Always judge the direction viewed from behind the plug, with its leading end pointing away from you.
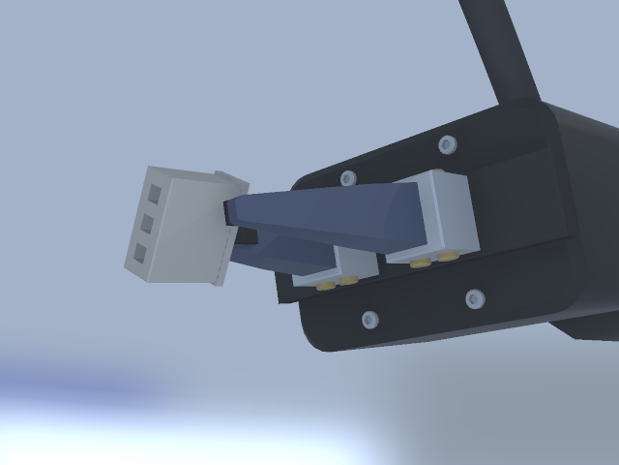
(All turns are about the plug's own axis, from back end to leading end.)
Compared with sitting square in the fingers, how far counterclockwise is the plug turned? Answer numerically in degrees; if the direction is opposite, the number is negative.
32
